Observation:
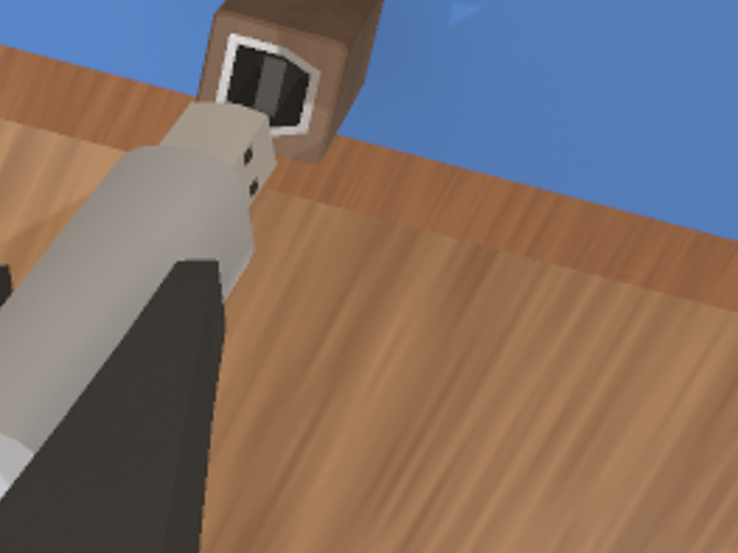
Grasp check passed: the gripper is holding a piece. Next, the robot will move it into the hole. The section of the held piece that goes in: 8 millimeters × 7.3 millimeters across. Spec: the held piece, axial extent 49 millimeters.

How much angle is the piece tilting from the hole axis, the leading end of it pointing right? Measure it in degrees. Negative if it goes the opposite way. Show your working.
Leading end at (236, 137)
30 mm back along its center line: (96, 335)
If it were straight, that would be at (126, 304)
The difference has a component of 35.9 px left
At about 12.27 px/mm, that's 35.9 / 12.27 = 2.9 mm
Its back end leans asin(2.9 / 30) = 6° that way, so its leading end points right
So: 6

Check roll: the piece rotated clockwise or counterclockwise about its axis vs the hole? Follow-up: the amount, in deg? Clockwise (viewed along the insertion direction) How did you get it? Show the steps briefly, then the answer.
Across its leading end, its midline runs from (199, 136) to (273, 139)
Matched to the hole, that would run from (199, 126) to (273, 148)
So it's rolled about 18° counterclockwise
So: Counterclockwise, 18°

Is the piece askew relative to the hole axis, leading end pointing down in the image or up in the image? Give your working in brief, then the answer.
Leading end at (236, 137)
30 mm back along its center line: (96, 335)
If it were straight, that would be at (126, 304)
The difference has a component of 33.5 px down in the image
At about 10.79 px/mm, that's 33.5 / 10.79 = 3.1 mm
Its back end leans asin(3.1 / 30) = 6° that way, so its leading end points up in the image
So: Up
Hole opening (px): (267, 90)

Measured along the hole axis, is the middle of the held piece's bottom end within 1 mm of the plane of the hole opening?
No
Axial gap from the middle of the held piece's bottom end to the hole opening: 10.6 mm
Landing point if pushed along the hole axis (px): (267, 90)
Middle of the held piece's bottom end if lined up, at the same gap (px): (236, 137)
